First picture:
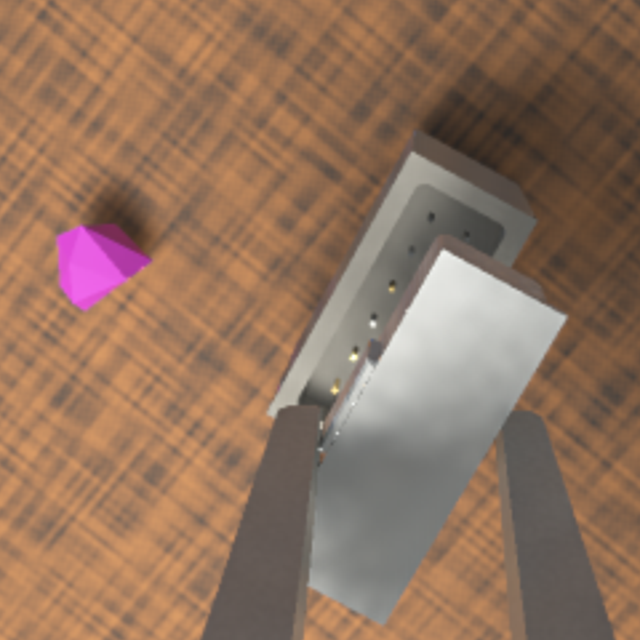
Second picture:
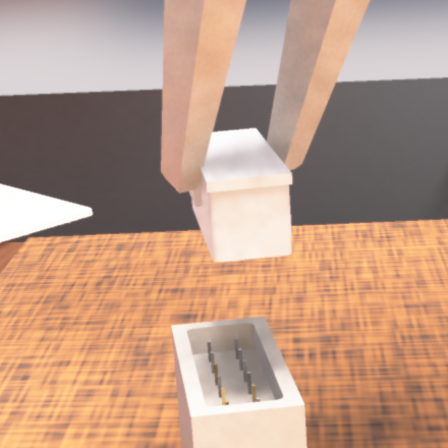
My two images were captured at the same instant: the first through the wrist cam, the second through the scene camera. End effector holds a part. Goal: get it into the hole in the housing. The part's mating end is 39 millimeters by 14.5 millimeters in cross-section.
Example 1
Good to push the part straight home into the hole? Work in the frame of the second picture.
No. Shift the part 3.2 mm to the left. Then push it straight in.
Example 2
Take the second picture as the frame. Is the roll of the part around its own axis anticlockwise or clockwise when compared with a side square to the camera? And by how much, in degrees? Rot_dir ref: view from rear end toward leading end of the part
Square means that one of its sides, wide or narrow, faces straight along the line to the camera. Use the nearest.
7° anticlockwise
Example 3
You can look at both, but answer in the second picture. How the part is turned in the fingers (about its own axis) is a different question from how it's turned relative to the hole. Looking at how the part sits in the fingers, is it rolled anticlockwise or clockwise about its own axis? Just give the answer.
clockwise
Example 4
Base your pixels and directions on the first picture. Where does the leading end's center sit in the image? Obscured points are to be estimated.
(414, 394)
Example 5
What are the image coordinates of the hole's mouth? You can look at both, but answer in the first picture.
(399, 318)
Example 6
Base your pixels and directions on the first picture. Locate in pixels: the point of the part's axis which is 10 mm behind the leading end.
(413, 424)
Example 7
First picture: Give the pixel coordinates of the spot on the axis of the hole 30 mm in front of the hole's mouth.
(392, 385)
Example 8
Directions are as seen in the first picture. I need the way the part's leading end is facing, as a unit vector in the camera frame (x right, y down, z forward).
[0.04, -0.15, 0.99]
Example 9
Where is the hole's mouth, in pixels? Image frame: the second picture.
(231, 361)
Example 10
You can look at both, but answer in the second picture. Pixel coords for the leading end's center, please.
(238, 229)
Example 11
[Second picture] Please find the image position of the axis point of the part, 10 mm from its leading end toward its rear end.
(235, 179)
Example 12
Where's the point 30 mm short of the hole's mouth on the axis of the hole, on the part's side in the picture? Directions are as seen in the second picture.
(221, 219)
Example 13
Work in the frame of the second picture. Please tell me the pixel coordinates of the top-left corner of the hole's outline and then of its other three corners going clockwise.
(186, 329), (252, 322), (285, 399), (205, 407)
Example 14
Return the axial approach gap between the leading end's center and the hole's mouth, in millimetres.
27.8
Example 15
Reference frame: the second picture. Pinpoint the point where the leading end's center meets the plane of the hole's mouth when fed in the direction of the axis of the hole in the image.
(247, 360)
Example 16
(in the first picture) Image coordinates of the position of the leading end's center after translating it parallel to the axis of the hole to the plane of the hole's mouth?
(417, 330)
